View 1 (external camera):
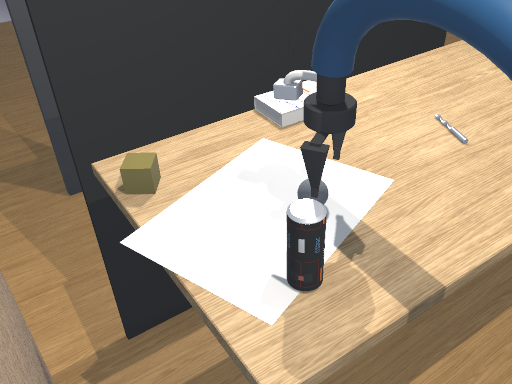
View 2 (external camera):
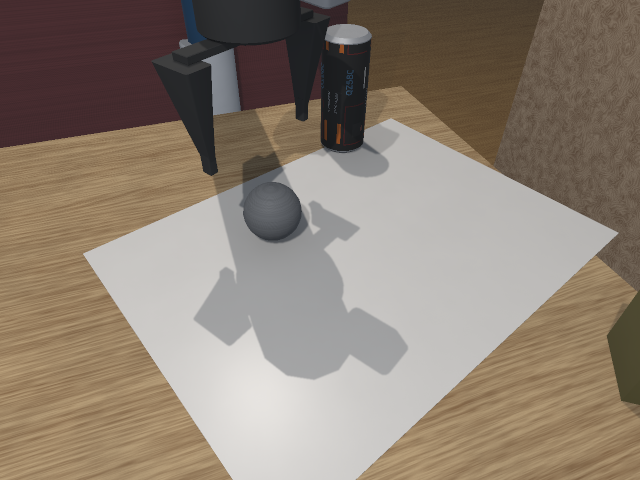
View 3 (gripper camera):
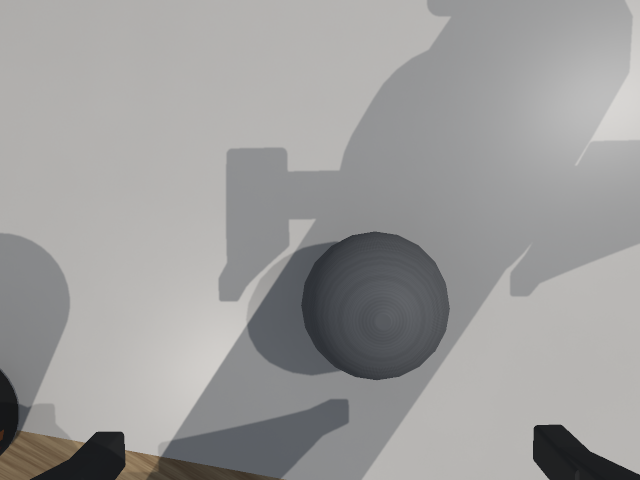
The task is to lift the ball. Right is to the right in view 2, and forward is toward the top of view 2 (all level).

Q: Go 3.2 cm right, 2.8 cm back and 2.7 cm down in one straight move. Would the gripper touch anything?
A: No.
